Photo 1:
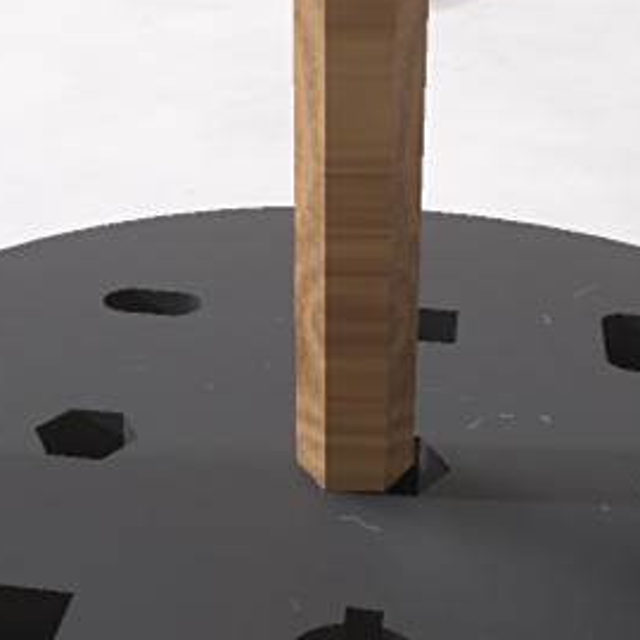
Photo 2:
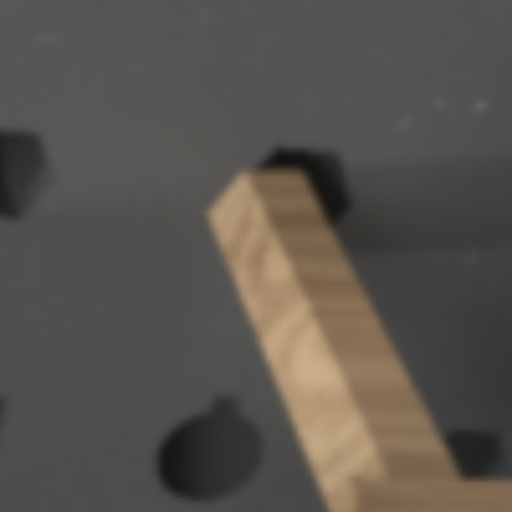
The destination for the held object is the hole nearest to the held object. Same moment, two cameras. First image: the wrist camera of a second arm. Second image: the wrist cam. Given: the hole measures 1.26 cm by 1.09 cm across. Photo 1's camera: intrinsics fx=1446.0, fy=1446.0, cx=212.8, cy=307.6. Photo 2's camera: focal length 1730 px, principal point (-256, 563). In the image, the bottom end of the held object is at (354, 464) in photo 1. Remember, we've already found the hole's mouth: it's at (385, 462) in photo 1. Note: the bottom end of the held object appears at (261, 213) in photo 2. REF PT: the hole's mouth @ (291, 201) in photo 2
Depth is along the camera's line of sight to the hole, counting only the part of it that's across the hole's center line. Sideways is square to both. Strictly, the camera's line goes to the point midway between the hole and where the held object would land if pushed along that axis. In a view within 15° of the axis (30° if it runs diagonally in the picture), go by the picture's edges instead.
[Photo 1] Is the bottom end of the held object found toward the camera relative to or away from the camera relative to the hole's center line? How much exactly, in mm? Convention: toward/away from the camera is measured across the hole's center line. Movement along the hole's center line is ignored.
toward, 1.3 mm
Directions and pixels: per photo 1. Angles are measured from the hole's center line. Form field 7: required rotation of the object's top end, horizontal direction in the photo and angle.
Right, 2°
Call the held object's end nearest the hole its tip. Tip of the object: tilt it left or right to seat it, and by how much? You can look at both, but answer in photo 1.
Left by 2°
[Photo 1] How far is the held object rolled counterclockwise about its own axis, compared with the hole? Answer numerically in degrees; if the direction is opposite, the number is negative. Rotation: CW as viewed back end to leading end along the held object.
5
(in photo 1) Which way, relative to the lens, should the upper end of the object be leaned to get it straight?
Away from the lens
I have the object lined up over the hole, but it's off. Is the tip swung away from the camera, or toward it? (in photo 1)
Away from the camera.
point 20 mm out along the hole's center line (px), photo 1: (398, 270)
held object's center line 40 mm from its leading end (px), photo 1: (359, 54)
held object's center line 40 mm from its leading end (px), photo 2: (369, 445)
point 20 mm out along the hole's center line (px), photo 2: (353, 297)
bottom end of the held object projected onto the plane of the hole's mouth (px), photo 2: (260, 212)
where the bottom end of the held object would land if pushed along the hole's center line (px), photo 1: (354, 467)
